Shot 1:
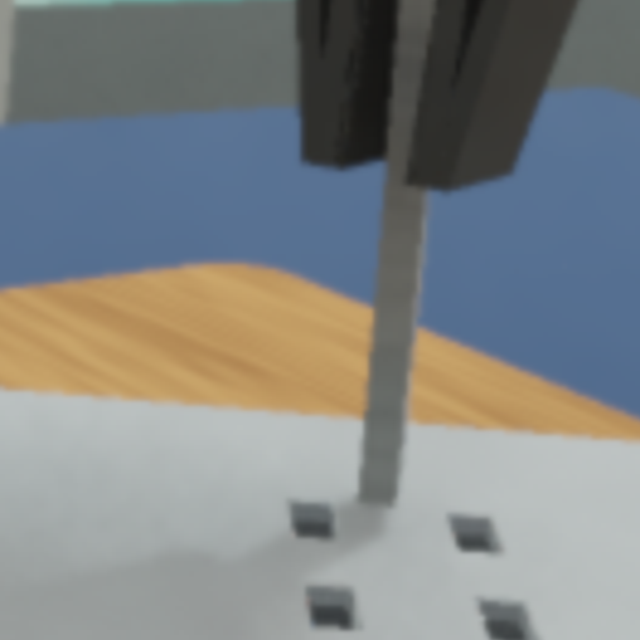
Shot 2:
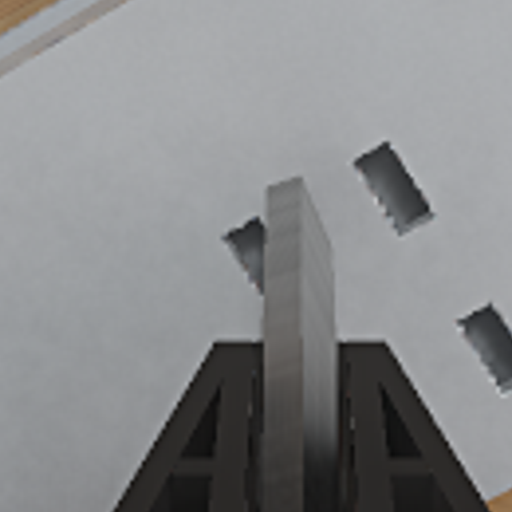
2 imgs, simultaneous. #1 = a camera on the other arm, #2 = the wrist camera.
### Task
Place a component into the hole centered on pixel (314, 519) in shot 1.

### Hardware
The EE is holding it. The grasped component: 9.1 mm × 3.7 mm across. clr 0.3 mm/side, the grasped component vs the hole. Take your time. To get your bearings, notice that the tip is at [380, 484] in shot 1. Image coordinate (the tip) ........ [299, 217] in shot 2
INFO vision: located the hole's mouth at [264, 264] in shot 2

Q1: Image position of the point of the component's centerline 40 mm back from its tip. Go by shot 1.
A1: [416, 91]
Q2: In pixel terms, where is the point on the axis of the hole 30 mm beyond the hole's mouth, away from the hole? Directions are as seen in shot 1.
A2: [354, 220]
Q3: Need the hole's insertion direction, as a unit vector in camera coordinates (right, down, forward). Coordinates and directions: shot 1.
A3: [-0.05, 0.92, 0.38]
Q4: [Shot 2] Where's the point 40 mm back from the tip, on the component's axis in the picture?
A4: [301, 476]
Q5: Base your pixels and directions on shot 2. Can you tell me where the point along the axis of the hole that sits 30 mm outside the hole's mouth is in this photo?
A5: [259, 412]
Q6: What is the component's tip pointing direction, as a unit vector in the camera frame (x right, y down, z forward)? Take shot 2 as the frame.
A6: [0.01, -0.36, 0.93]
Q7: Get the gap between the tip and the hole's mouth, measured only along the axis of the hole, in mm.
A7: 2.8 mm
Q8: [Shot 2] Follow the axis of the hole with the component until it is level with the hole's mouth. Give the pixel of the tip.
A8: [299, 206]
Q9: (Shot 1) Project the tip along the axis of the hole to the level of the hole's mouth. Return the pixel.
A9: [376, 511]
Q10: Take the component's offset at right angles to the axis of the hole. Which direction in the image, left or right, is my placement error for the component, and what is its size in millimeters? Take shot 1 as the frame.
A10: Right, 5.9 mm
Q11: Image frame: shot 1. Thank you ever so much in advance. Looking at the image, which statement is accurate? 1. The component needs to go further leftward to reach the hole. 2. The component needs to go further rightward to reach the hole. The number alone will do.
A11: 1
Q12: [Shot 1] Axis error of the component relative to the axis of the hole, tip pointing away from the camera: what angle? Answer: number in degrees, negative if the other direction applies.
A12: +6.7
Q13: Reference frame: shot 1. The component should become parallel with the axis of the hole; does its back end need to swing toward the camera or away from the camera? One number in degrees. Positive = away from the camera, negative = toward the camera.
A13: +6.7
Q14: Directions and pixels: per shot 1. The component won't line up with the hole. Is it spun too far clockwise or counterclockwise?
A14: It's spun 10.7° too far clockwise.
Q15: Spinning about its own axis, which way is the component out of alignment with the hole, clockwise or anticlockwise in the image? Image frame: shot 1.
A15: It's out clockwise.
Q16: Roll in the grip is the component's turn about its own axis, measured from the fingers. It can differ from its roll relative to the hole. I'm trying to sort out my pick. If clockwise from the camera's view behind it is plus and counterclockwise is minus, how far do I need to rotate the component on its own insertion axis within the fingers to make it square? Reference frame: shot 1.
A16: 20.6°
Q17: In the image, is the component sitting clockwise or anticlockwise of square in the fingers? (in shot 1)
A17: anticlockwise
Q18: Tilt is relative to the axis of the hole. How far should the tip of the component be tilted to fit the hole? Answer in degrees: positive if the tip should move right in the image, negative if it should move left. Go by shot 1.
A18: -2.9°
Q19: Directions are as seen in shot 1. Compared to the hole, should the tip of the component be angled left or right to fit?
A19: Left.
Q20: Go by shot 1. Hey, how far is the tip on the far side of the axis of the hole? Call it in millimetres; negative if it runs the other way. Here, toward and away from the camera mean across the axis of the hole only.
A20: +4.5
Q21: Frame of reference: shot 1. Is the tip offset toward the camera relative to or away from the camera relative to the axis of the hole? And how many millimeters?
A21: away, 4.5 mm
